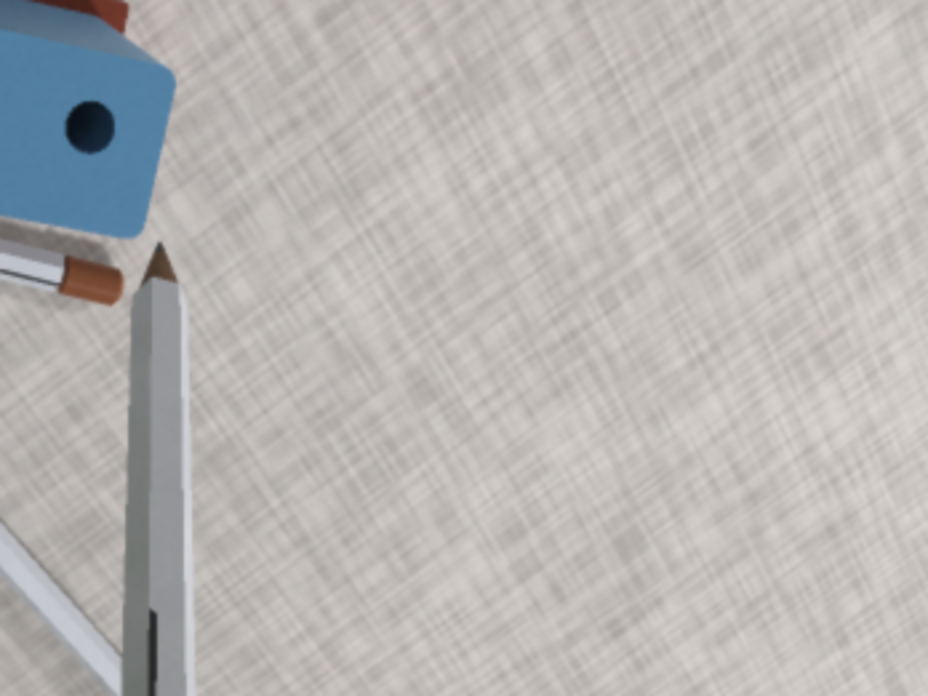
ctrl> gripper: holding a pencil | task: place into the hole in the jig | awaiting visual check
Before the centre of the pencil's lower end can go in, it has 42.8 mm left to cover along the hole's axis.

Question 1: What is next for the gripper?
Swing the pencil's tail end 14° right and 11° up in the image, pivoting on its leading end. Move the pencil 6.4 mm up in the image. Then push it straight in.
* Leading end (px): (159, 244)
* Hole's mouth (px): (90, 127)
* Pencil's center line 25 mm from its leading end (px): (159, 338)
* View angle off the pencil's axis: 26°
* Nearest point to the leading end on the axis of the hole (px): (158, 194)
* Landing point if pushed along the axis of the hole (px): (92, 171)
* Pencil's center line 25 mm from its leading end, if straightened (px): (209, 297)
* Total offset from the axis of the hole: 6.4 mm
